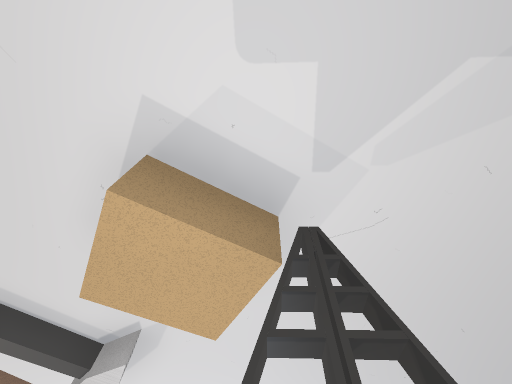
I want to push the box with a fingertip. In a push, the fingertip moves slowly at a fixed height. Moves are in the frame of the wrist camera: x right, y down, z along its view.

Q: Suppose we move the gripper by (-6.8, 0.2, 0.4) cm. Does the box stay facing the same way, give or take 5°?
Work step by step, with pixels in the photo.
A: The push goes from (307, 235) to (175, 238).
In the photo, it goes mostly left.
The center of mass is at (183, 254). Projected to the push's height, it's at (176, 272).
The push's line passes above the center of mass.
Pushing left, above the center of mass, turns it counterclockwise.
Answer: No
